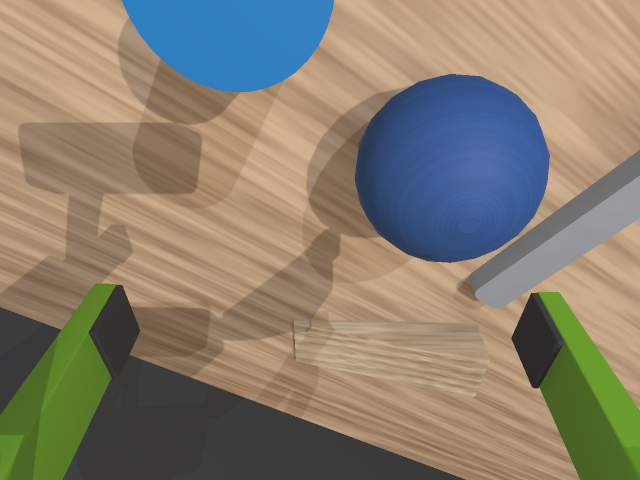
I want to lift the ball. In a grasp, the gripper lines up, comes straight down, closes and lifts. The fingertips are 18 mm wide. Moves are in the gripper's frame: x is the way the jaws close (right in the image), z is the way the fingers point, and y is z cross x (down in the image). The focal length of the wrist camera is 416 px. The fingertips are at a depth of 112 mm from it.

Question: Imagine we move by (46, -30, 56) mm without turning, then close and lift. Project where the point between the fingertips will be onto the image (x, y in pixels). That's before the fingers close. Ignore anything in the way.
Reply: (468, 125)

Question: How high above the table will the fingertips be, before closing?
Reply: 50 mm

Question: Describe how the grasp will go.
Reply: It slips out of the fingers as they lift.

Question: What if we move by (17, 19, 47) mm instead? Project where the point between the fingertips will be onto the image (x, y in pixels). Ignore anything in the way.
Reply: (370, 253)

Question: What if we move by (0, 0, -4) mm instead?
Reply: (324, 322)

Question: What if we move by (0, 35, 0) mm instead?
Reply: (323, 386)

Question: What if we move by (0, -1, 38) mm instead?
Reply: (326, 226)
